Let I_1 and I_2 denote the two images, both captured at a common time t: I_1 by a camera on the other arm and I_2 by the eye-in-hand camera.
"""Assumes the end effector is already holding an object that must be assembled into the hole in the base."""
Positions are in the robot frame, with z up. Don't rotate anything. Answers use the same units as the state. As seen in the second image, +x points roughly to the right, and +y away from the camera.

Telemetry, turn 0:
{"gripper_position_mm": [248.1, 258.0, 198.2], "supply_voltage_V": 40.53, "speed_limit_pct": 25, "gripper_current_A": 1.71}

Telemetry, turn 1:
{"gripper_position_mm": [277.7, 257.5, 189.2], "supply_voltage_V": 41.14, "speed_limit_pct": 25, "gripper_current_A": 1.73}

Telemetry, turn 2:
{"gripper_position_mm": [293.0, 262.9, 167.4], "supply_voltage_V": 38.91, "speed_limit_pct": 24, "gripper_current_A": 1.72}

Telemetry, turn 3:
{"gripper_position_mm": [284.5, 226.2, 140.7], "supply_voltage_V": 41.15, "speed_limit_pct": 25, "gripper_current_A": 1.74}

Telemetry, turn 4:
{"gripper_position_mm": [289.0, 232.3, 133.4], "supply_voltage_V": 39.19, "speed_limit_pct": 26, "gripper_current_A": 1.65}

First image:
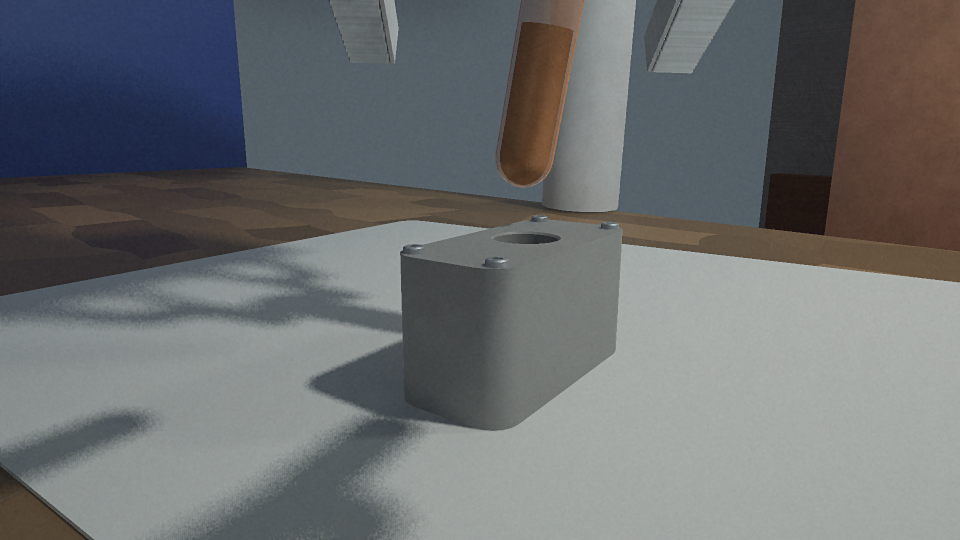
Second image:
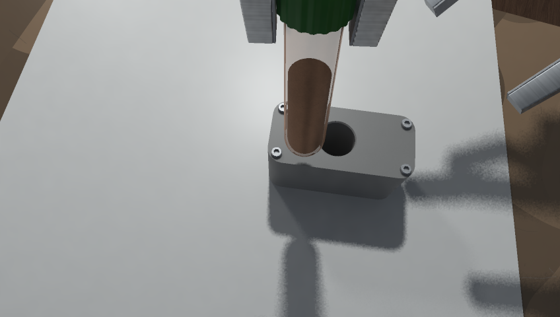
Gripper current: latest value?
1.65 A
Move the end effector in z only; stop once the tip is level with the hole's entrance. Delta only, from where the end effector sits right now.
[0.0, 0.0, -14.4]
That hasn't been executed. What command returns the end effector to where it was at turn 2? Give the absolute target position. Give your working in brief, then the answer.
Now at [289.0, 232.3, 133.4]
Move by [4.0, 30.6, 34.0]
x: 289.0 + 4.0 = 293.0
y: 232.3 + 30.6 = 262.9
z: 133.4 + 34.0 = 167.4
Answer: [293.0, 262.9, 167.4]
